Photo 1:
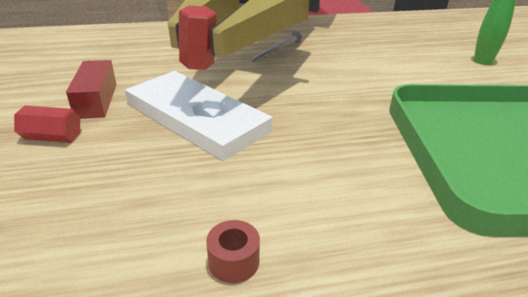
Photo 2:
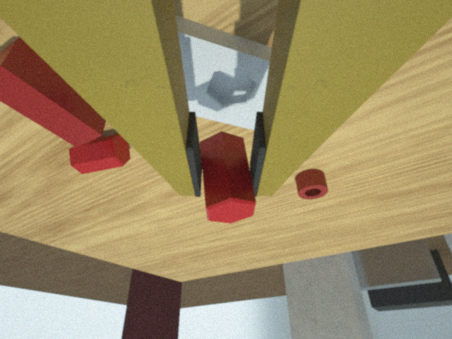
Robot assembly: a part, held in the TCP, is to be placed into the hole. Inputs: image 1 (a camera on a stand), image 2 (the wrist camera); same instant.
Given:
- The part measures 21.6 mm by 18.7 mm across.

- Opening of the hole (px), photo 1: (209, 108)
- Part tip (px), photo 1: (196, 63)
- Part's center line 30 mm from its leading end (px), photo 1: (197, 15)
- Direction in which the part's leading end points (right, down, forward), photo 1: [-0.12, 0.79, 0.60]
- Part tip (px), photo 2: (221, 145)
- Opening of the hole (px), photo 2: (231, 88)
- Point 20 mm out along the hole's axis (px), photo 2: (232, 118)
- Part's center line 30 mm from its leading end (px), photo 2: (230, 206)
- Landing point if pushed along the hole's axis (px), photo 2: (221, 94)
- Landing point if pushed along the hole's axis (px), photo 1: (200, 109)
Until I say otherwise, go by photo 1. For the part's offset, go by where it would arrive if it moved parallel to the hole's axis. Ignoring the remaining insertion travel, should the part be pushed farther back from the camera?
Yes.
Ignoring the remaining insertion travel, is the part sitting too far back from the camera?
No.
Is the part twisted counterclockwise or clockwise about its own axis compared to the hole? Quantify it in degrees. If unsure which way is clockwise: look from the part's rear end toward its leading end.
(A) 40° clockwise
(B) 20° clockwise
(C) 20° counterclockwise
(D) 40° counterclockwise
C
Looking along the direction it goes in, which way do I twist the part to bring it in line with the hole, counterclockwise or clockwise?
Twist it 20° clockwise.
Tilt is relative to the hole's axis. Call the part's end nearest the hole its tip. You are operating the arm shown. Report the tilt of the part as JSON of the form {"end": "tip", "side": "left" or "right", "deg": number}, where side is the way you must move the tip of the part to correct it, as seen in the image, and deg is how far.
{"end": "tip", "side": "right", "deg": 5}
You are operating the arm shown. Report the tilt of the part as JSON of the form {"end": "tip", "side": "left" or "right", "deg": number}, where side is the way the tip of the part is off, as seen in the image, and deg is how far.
{"end": "tip", "side": "left", "deg": 5}
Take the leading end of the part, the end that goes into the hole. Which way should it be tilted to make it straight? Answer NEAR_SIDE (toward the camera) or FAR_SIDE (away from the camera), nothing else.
NEAR_SIDE
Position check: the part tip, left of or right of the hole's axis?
Left
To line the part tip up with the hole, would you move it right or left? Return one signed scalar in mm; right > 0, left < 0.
6
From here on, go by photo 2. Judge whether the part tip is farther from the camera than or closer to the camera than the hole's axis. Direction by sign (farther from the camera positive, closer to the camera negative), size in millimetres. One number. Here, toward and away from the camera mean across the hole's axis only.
4
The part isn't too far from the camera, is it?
Yes, it is.
